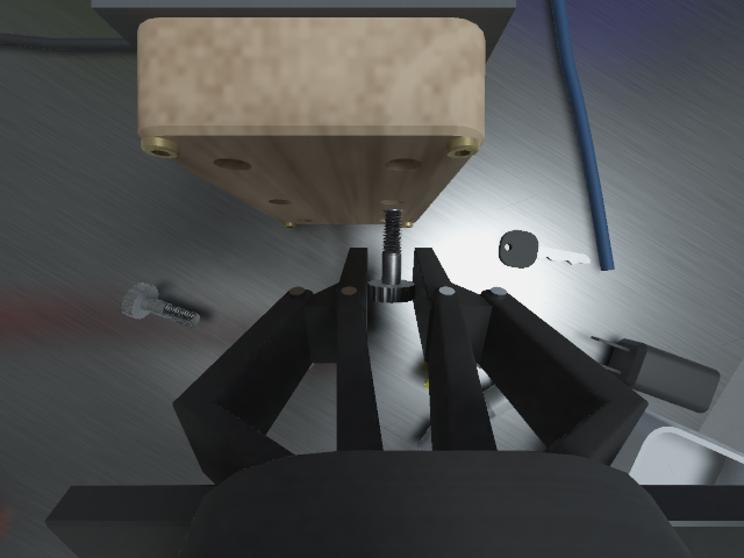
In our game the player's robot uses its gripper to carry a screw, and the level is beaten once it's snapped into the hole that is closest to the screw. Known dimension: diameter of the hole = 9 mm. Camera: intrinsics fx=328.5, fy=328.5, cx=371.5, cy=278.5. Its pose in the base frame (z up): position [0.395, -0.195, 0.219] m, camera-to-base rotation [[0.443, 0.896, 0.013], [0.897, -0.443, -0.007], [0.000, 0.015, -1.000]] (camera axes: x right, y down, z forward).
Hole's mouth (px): [392, 202]
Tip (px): [392, 209]
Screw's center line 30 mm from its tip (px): [391, 286]
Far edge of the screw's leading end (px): [392, 209]
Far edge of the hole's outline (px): [392, 204]
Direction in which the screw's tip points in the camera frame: [0.01, -0.98, -0.18]
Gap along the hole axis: 3.0 mm
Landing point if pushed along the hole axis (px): [392, 201]
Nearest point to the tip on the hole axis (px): [392, 209]
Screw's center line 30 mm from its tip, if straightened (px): [392, 288]
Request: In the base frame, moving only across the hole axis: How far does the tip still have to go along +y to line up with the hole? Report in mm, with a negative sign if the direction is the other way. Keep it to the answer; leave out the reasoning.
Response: -0.1
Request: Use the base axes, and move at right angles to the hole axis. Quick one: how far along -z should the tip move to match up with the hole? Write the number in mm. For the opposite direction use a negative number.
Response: +1.1
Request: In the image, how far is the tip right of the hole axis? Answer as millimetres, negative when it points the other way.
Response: +0.1
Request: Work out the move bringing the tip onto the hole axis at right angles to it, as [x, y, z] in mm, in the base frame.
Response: [0.0, -0.1, -1.1]
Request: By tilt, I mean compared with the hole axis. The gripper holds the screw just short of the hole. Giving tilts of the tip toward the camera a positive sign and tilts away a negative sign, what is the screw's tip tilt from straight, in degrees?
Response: +9.5°
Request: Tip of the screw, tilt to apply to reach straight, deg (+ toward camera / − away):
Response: -9.5°
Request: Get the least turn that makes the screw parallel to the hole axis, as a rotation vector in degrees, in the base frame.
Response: [-4, -9, 1]
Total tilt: 9.6 deg
